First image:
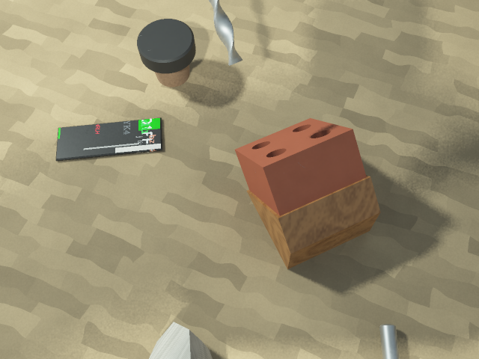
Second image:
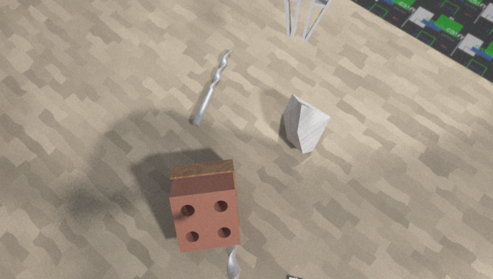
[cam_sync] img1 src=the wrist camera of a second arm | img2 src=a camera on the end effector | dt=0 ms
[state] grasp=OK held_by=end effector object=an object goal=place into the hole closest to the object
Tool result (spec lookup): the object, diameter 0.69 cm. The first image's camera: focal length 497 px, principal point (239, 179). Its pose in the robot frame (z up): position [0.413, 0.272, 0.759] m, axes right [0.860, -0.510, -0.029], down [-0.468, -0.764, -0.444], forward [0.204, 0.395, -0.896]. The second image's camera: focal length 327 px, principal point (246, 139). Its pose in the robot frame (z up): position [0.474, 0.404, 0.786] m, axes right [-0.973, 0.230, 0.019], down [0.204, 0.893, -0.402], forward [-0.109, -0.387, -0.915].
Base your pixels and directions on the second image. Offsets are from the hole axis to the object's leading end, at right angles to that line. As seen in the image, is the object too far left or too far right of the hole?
Too far right

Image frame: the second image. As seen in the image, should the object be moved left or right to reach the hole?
Left

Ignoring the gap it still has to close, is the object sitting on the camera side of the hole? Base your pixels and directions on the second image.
Yes
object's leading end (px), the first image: (235, 62)
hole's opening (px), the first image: (276, 152)
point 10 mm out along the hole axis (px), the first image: (269, 131)
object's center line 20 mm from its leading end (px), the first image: (218, 13)
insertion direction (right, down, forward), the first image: [0.33, 0.90, 0.30]
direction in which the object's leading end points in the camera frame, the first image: [0.33, 0.90, 0.30]
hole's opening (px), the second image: (220, 206)
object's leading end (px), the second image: (231, 247)
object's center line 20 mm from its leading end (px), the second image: (234, 276)
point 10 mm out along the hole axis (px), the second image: (221, 215)
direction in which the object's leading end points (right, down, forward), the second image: [-0.11, -0.40, 0.91]
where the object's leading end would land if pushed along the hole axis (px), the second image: (227, 202)
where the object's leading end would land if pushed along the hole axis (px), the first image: (268, 157)
